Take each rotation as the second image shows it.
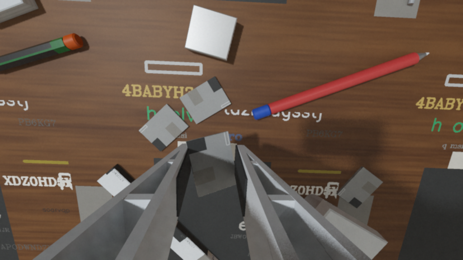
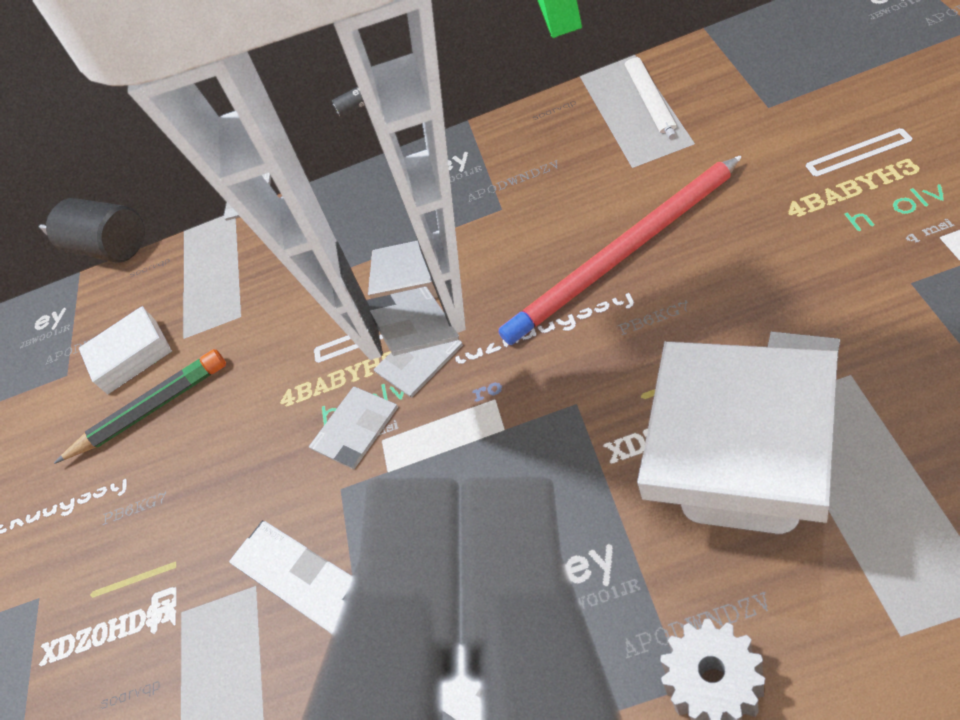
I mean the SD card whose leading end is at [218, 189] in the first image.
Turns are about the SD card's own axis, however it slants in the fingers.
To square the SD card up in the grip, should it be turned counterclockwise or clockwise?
counterclockwise
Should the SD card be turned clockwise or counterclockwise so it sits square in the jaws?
counterclockwise
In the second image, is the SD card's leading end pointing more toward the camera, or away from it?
toward
